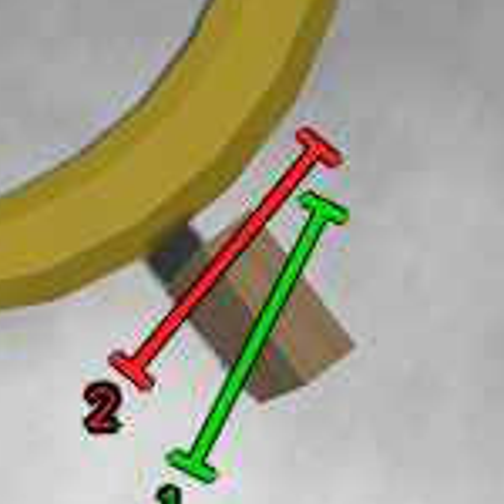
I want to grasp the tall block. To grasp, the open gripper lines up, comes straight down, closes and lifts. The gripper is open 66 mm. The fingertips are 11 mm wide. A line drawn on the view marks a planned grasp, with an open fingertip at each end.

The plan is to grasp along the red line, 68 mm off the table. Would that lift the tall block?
Yes.
